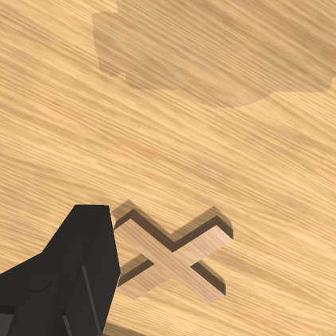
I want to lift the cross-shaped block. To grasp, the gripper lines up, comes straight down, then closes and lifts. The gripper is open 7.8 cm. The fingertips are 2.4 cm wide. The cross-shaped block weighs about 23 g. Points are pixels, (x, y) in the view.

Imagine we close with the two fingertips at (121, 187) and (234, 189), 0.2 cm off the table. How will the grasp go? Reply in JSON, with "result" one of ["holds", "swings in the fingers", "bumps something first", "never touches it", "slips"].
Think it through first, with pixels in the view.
Way in: clear.
Between the pads: nothing. They close 0.8 cm to the side of it.
Answer: {"result": "never touches it"}
